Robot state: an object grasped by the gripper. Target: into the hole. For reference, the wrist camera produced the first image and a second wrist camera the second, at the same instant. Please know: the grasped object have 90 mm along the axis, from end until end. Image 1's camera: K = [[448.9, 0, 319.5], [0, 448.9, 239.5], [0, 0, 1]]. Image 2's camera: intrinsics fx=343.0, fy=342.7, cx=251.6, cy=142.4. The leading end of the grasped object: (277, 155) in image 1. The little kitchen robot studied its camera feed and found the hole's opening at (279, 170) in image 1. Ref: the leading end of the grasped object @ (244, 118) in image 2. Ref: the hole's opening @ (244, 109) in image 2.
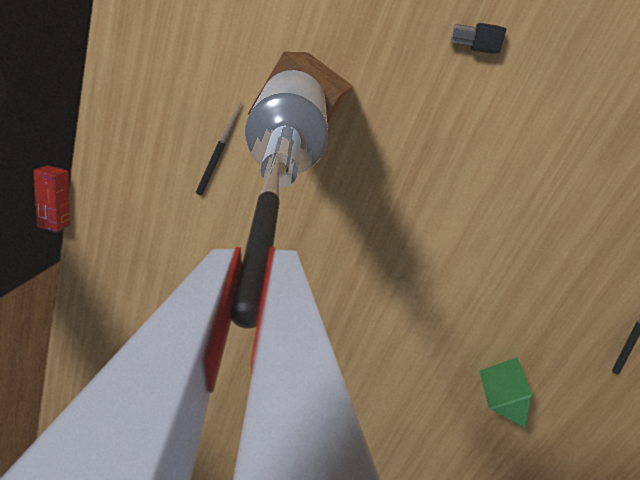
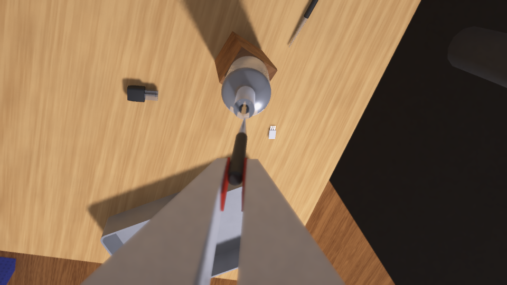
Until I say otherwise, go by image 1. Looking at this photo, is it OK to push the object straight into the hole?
Not yet. Shift the object 1.9 mm to the right and 5.8 mm away from the viewer. Then push it straight in.
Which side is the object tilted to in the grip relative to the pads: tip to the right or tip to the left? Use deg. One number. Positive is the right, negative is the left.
-0.6
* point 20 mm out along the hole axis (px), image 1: (274, 191)
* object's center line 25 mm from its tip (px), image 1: (272, 183)
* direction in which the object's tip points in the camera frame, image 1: [-0.02, -0.51, 0.86]
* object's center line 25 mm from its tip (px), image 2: (242, 130)
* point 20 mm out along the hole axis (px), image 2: (242, 118)
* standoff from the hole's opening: 1.1 mm
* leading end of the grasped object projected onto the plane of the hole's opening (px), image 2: (244, 118)
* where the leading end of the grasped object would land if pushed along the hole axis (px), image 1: (277, 154)
